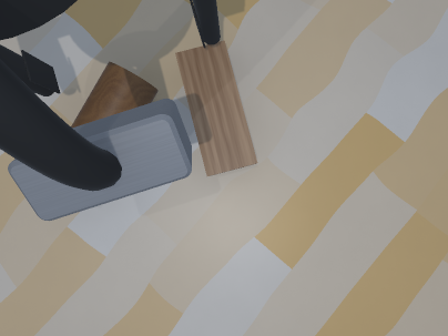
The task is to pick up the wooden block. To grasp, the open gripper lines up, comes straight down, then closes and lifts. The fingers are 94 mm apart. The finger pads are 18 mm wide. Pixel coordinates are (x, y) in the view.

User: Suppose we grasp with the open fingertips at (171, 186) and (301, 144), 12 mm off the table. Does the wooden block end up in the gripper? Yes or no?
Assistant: Yes
